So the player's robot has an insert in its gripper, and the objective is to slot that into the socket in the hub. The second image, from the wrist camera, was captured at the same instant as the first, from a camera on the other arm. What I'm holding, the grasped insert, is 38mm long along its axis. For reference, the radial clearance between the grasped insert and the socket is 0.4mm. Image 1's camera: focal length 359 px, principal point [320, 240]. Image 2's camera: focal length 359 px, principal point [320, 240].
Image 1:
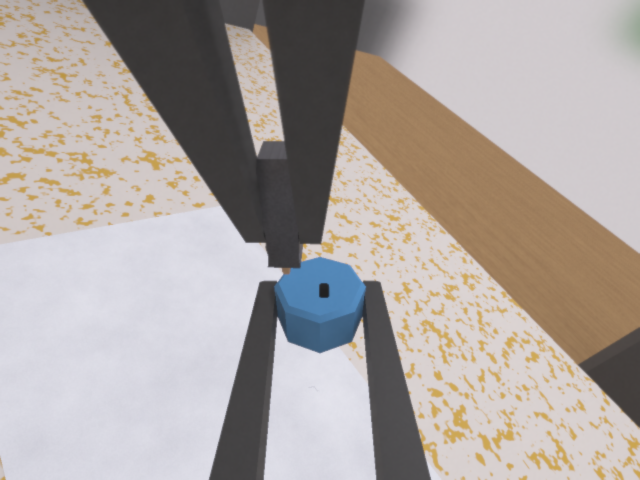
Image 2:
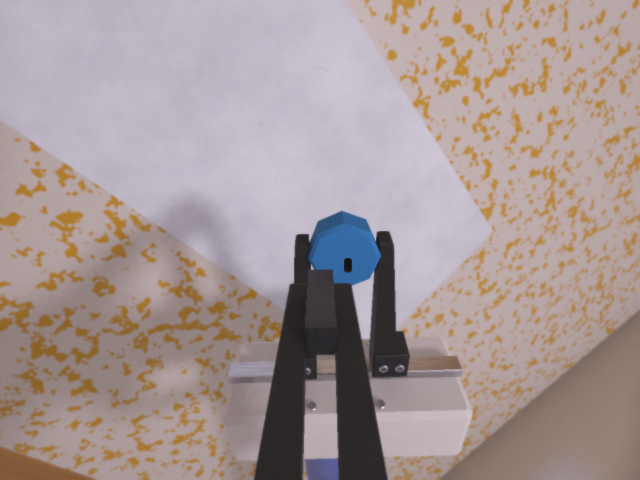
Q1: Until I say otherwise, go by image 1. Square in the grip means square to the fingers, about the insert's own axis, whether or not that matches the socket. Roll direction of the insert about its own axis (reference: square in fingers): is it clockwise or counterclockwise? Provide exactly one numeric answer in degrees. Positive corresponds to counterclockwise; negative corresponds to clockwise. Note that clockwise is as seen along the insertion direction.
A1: 0.0
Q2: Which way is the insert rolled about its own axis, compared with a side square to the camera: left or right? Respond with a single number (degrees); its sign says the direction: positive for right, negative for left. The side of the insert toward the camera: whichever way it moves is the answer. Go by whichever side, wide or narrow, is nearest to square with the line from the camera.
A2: -9.2
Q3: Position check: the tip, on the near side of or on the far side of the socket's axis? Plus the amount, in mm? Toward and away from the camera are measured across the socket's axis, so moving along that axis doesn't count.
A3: far side, 1.3 mm
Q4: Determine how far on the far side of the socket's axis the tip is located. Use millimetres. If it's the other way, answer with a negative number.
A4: 1.3
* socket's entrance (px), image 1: [324, 290]
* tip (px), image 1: [287, 269]
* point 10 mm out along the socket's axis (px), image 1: [324, 266]
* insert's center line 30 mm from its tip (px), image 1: [280, 179]
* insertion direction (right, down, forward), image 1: [0.00, 0.79, 0.62]
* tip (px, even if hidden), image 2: [320, 274]
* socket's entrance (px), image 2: [347, 265]
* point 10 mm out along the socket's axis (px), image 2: [349, 277]
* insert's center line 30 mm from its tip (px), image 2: [320, 324]
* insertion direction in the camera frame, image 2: [0.00, -0.39, 0.92]
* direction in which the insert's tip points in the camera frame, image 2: [0.00, -0.41, 0.91]
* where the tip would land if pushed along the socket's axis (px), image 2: [320, 264]
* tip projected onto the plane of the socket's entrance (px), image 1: [288, 288]
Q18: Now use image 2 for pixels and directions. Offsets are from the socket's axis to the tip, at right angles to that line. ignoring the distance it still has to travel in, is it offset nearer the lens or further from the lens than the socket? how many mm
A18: nearer the lens, 1.2 mm
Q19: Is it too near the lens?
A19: Yes
